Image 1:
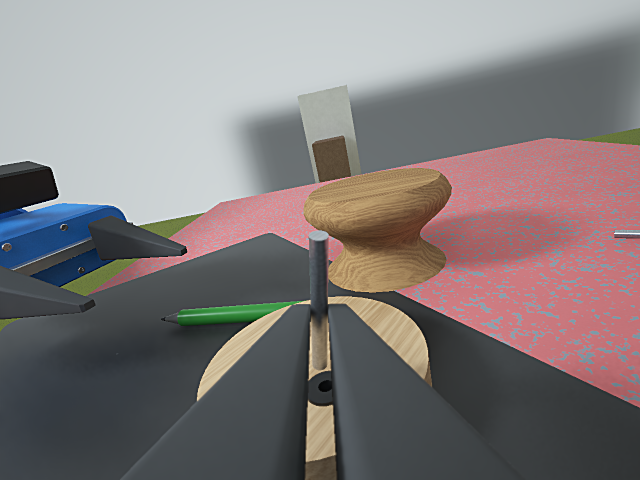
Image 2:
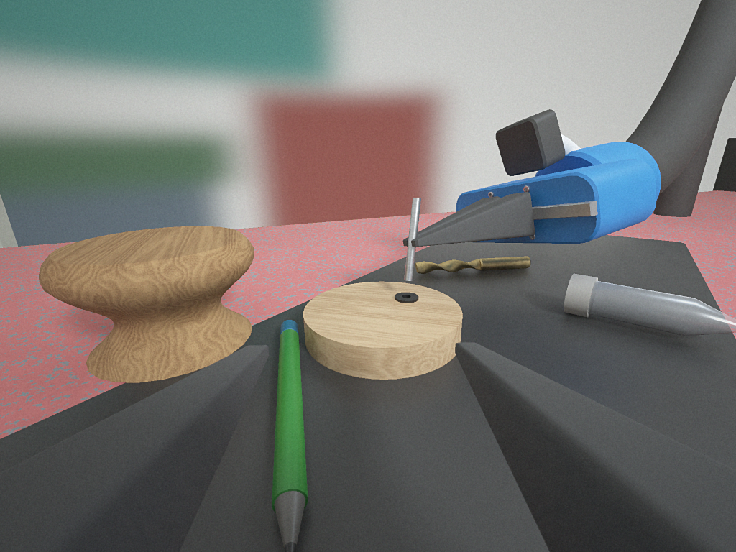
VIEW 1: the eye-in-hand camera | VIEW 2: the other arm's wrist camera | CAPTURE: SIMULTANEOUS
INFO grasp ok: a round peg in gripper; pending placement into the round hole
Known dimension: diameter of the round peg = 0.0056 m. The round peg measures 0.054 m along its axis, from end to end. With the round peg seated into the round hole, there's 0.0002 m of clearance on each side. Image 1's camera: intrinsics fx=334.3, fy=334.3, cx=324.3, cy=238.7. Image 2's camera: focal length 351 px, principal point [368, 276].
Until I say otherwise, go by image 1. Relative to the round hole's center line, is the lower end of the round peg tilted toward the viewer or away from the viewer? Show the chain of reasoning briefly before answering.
If it were straight, the round peg would be seen about 52° from end-on
It's seen about 38° from end-on
Its tail end leans 52 - 38 = 14° toward the viewer, so its lower end points away from the viewer
Final answer: Away

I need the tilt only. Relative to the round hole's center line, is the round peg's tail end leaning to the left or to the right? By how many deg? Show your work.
Lower end at [319, 363]
50 mm back along its center line: [318, 247]
If it were straight, that would be at [287, 235]
The difference has a component of 26.0 px to the right
At about 3.35 px/mm, that's 26.0 / 3.35 = 7.8 mm
Its tail end leans asin(7.8 / 50) = 9° that way, so its lower end points to the left
Final answer: 9 degrees right
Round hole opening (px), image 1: [325, 385]
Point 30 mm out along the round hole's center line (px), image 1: [308, 317]
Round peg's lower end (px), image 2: [408, 280]
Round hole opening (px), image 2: [406, 296]
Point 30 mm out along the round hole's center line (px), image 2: [407, 253]
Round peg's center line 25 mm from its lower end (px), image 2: [412, 242]
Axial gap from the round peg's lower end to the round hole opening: 11.0 mm
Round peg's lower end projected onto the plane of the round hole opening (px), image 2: [407, 296]
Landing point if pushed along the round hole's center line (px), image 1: [325, 387]
